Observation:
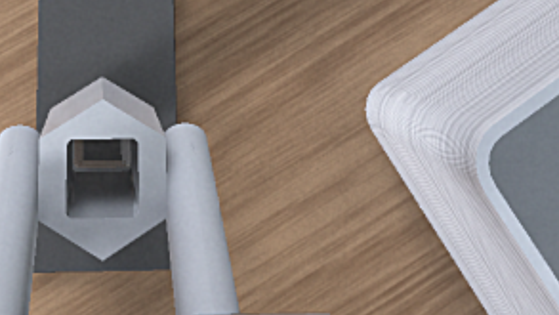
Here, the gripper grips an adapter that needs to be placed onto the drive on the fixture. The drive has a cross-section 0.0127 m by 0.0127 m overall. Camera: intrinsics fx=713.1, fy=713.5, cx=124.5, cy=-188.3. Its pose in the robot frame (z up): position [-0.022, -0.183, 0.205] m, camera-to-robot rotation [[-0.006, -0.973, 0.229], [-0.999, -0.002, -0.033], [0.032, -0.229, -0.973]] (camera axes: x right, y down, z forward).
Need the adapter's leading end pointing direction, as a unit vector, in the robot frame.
[0.00, 0.00, -1.00]
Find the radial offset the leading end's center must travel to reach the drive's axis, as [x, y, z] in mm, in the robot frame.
[0.1, 0.0, 0.0]
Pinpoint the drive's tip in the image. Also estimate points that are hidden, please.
[102, 139]
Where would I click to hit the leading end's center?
[102, 139]
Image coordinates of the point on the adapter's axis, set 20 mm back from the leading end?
[102, 161]
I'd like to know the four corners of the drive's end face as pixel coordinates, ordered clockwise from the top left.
[78, 114], [125, 113], [125, 164], [78, 164]
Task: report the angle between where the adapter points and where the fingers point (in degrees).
30
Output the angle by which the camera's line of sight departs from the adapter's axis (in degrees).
11
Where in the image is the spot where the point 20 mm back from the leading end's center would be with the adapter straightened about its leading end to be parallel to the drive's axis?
[102, 161]
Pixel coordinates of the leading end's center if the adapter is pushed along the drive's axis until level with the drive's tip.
[102, 139]
